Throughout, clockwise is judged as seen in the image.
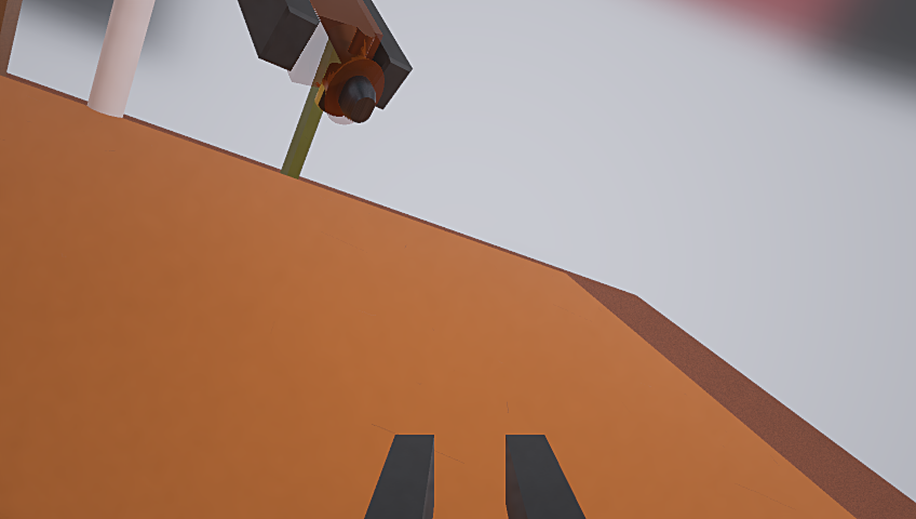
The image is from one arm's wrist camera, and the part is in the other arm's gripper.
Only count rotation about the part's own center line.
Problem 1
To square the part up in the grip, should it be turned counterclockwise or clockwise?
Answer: Clockwise
